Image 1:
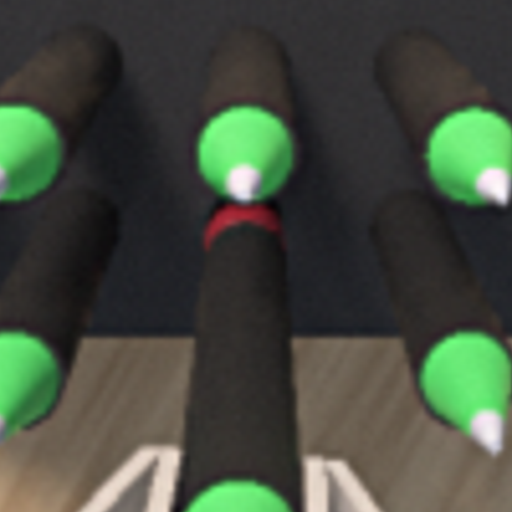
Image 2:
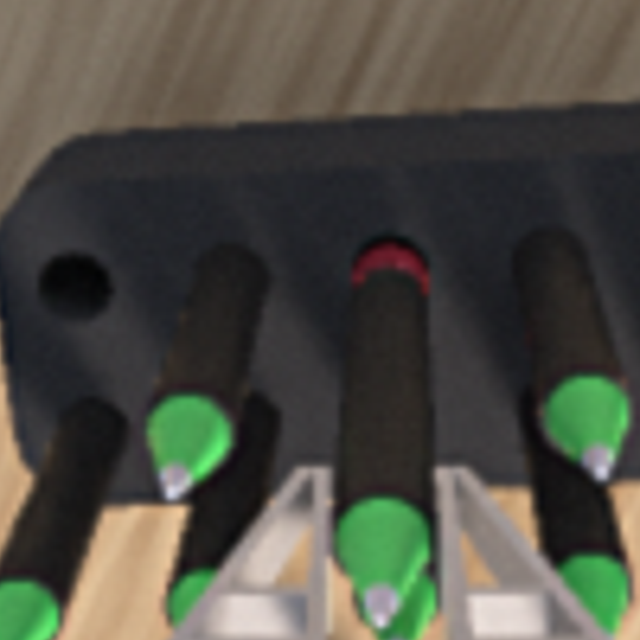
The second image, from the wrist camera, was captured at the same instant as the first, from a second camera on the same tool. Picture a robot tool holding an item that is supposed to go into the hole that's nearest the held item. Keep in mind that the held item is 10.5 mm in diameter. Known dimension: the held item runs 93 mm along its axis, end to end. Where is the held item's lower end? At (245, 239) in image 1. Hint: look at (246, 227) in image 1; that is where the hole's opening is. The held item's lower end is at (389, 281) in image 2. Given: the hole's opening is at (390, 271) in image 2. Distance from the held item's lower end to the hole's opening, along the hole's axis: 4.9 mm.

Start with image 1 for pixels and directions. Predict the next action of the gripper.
It's lined up and straight, so guide it straight in.
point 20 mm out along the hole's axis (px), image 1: (244, 273)
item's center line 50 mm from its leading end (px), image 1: (241, 391)
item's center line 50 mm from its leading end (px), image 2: (386, 425)
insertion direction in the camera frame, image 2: [0.03, -0.38, 0.93]
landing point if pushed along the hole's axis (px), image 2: (390, 269)
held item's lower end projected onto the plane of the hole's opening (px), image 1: (246, 229)
